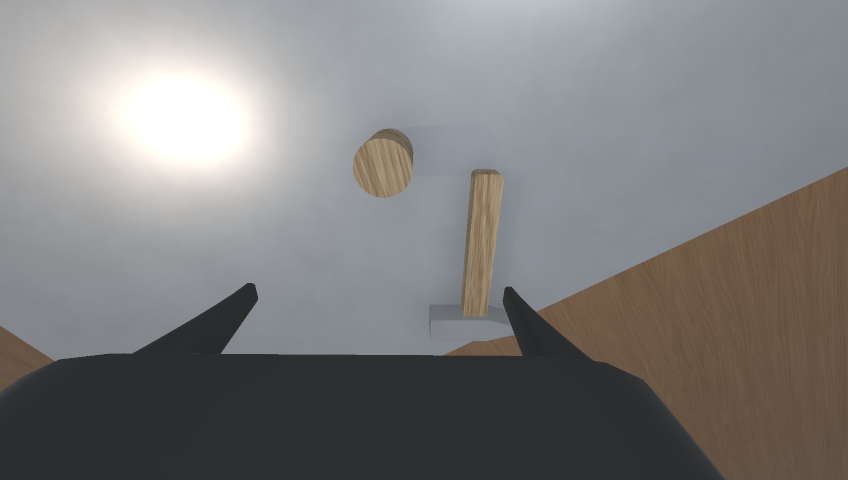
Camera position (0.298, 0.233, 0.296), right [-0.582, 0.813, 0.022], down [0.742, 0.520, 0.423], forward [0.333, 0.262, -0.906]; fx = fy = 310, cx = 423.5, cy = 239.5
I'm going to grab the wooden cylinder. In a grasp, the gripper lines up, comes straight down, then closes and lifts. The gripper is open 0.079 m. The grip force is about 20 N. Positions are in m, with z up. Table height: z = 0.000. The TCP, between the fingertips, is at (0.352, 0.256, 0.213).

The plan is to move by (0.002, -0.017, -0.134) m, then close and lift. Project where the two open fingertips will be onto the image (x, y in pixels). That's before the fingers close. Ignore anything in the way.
(321, 171) and (434, 174)

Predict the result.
The fingers miss it, and close on air.

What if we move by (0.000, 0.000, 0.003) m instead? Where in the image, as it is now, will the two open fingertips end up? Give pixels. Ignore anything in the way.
(252, 296) and (505, 299)

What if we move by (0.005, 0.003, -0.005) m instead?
(263, 298) and (495, 300)

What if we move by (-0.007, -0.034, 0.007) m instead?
(127, 225) and (431, 231)

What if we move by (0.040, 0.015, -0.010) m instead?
(264, 363) and (459, 364)

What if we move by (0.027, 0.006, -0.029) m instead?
(276, 303) and (456, 305)

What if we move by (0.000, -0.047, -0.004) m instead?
(105, 205) and (381, 211)

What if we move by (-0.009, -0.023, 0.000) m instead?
(193, 233) and (465, 238)
